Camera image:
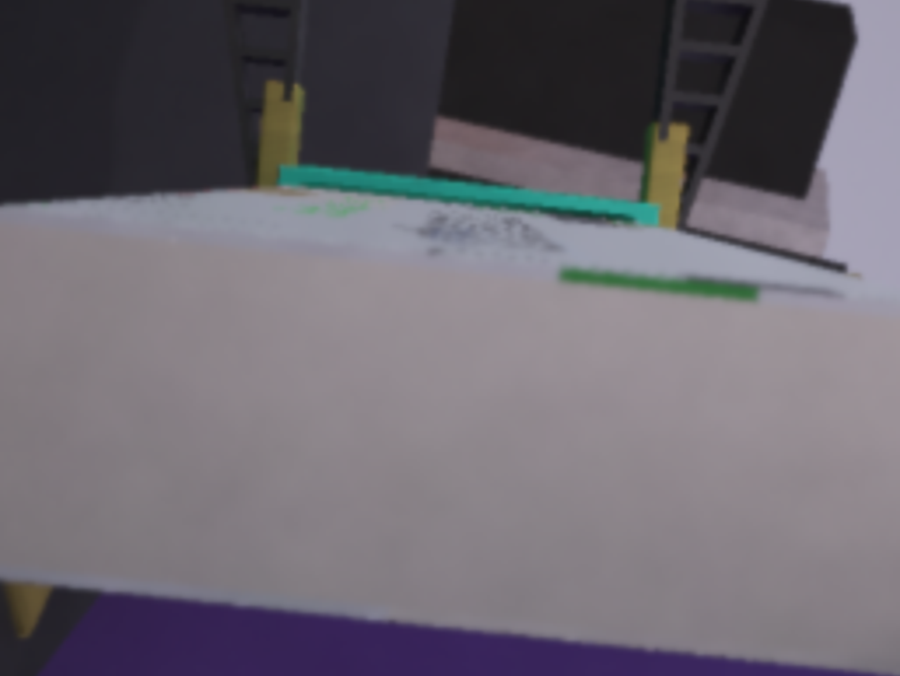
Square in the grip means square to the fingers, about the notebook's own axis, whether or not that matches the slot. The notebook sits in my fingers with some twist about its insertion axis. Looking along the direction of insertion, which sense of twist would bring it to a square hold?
Counterclockwise

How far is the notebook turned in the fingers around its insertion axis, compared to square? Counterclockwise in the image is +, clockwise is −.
-9°
